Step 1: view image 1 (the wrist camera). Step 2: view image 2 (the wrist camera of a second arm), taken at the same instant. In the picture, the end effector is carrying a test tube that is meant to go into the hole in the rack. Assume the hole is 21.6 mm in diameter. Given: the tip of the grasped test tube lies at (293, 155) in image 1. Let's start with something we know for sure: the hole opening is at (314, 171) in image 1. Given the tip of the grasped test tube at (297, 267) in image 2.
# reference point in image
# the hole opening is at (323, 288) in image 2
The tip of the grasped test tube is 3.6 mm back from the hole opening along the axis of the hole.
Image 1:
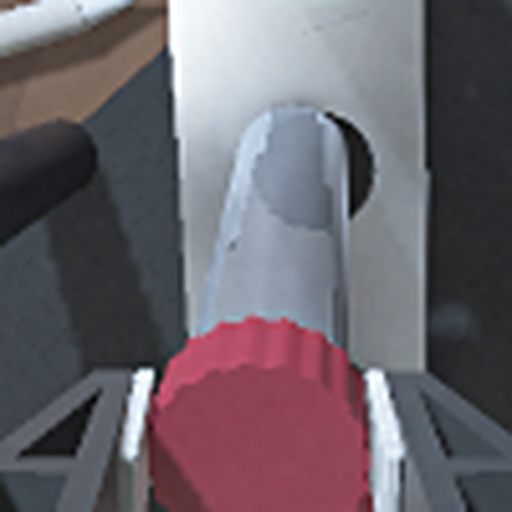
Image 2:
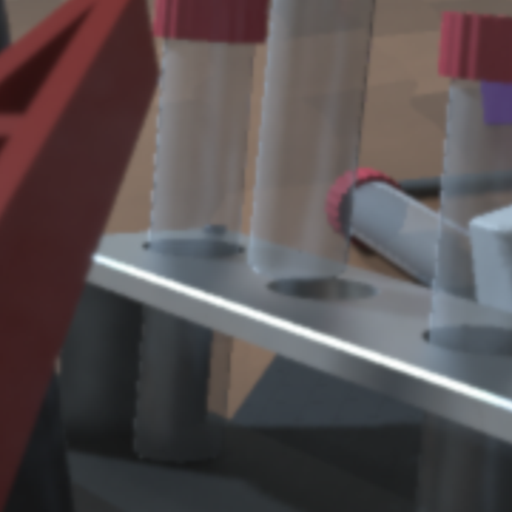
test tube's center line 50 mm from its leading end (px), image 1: (280, 270)
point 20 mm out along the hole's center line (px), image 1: (320, 195)
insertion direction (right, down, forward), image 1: [0.00, -0.36, 0.93]
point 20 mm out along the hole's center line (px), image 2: (331, 185)
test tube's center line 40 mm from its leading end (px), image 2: (318, 64)
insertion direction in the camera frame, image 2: [-0.08, 1.00, 0.03]
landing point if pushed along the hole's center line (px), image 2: (295, 286)
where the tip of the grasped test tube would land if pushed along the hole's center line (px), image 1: (292, 152)
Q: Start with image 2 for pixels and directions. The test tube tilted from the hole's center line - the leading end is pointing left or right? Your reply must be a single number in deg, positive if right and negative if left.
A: -1
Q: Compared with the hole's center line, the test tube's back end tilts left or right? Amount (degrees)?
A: right, 1°
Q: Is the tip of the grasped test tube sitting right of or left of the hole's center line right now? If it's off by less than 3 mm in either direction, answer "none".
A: left
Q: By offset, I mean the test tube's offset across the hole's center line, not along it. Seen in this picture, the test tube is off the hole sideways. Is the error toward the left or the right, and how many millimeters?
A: Toward the left, 5.2 mm
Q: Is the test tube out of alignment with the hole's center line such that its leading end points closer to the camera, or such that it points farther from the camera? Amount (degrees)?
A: farther, 8°
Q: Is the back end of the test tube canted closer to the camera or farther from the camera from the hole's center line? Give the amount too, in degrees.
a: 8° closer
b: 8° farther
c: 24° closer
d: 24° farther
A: a
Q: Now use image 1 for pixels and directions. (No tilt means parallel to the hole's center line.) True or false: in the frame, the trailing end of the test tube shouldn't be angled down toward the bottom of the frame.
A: True
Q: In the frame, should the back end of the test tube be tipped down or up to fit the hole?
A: up
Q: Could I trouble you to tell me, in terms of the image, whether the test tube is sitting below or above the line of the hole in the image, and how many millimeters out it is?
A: Above, 3.5 mm
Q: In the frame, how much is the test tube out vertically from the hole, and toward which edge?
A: 3.5 mm, toward the top edge
